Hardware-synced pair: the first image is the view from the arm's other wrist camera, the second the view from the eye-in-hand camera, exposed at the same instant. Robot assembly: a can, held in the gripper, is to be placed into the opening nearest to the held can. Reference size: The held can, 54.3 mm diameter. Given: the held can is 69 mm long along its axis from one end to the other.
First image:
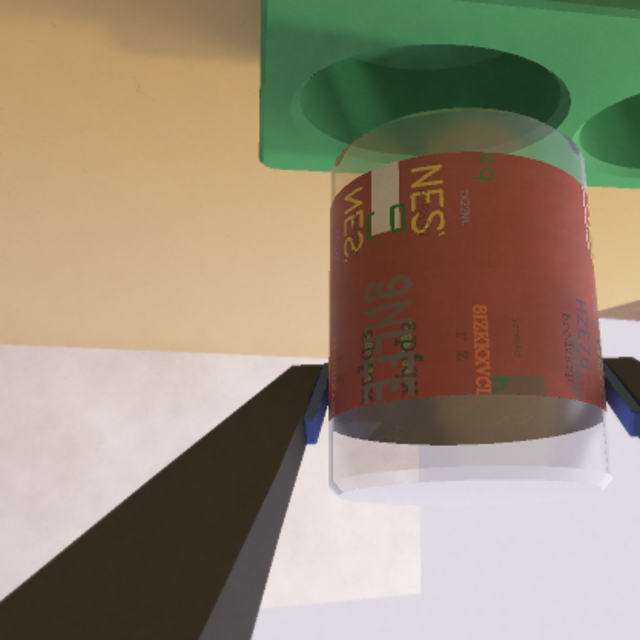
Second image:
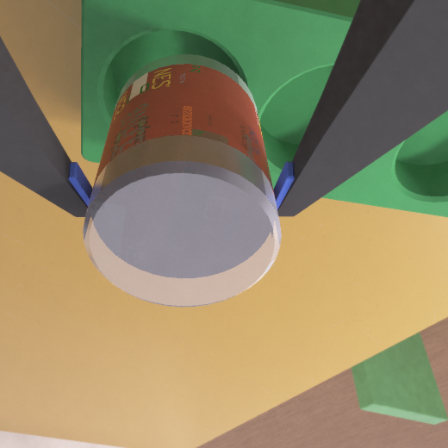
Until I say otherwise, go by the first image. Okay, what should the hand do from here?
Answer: Tilt the can's back end 7.8 deg away from the camera, pivoting on its leading end. Shift the can 5.4 mm left and 0.9 mm toward the camera. Then push it straight in.

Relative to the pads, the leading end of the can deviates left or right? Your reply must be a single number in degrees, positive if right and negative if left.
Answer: 0.0
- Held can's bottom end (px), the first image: (456, 172)
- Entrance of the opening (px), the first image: (430, 115)
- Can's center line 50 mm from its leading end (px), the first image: (465, 398)
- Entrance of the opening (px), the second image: (173, 102)
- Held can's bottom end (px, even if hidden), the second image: (186, 124)
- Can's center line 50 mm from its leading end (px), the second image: (183, 205)
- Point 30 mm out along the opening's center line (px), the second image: (170, 151)
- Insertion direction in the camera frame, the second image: [0.01, -0.79, 0.62]
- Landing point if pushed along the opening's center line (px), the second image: (186, 104)
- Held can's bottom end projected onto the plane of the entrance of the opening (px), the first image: (454, 116)
